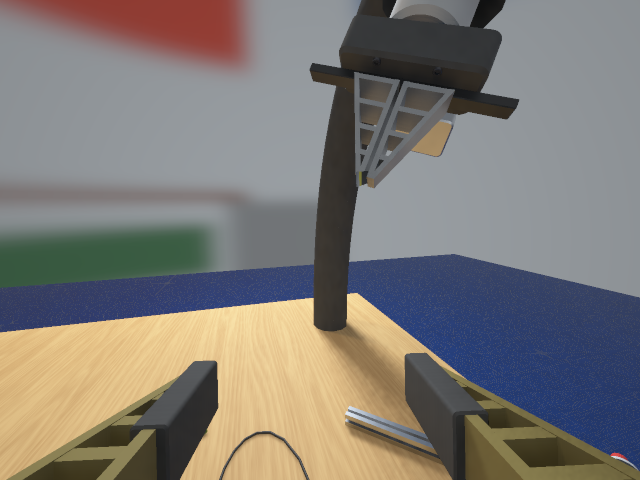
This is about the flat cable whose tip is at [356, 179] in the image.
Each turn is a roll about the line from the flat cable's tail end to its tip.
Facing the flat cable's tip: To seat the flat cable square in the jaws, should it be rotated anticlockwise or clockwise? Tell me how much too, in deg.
20 degrees clockwise

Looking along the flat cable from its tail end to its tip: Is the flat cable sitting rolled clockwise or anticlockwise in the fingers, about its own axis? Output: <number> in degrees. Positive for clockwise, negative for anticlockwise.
20
